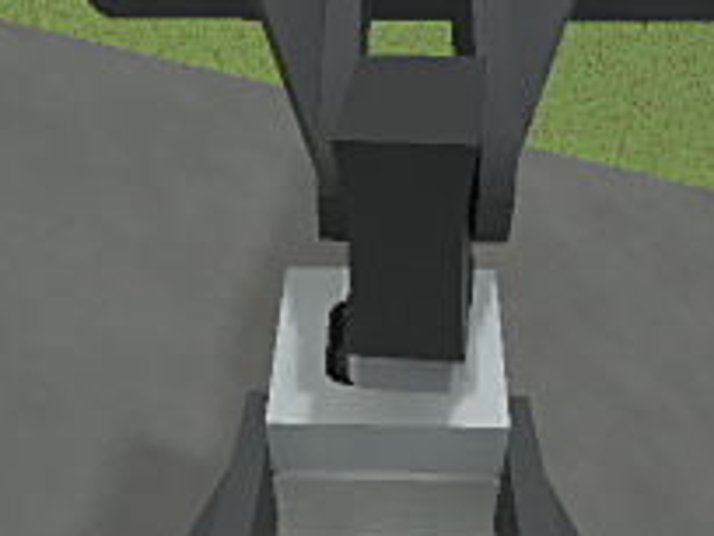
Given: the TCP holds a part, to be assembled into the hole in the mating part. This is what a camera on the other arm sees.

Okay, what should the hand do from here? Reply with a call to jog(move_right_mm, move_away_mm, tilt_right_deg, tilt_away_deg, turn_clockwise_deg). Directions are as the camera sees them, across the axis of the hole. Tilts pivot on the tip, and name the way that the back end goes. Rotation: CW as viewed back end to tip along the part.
jog(-2.7, 3.5, 1, -6, -6)

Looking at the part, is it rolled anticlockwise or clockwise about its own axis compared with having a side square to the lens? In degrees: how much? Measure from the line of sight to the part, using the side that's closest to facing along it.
Clockwise, 4.9°

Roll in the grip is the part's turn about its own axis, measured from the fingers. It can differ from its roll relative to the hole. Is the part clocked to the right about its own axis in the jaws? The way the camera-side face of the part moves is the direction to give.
No

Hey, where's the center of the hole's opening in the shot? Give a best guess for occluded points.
[388, 340]

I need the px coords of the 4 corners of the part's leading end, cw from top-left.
[364, 320], [468, 326], [462, 395], [349, 387]

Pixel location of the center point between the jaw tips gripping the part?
[414, 214]

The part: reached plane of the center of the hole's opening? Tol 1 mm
Yes

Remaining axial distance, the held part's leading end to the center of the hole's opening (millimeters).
1 mm

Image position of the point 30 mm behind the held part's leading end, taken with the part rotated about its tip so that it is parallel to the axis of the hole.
[421, 123]

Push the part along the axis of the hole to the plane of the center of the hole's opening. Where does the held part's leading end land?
[410, 361]
